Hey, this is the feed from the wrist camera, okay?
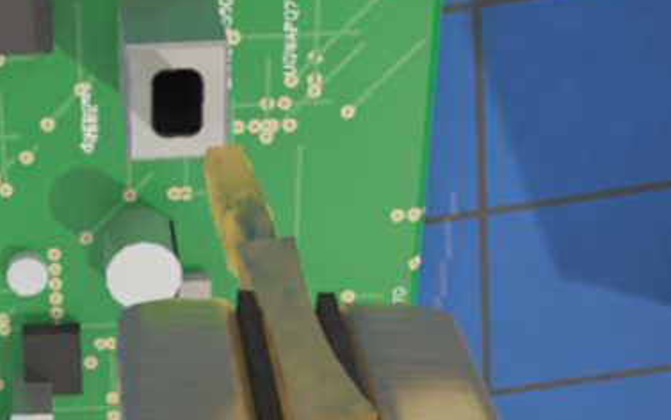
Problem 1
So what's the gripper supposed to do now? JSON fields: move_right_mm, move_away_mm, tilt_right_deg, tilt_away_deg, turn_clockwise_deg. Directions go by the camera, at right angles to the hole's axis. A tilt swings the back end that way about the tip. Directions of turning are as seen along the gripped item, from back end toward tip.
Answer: {"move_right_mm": -2.6, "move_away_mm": -4.4, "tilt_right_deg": -1, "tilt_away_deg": 8, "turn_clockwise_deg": 5}

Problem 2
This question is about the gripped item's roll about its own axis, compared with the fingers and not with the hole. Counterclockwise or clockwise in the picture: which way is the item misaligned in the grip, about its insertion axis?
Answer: counterclockwise

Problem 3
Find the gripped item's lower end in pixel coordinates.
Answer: [225, 174]

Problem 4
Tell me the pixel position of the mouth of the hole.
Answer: [177, 103]

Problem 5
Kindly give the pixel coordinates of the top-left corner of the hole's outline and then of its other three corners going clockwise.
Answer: [152, 71], [201, 69], [201, 134], [153, 136]

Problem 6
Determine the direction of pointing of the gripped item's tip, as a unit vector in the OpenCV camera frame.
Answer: [0.01, -0.39, 0.92]

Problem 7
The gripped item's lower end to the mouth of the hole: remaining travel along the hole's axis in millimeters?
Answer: 7 mm

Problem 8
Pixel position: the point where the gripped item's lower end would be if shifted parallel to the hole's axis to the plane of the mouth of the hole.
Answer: [218, 144]
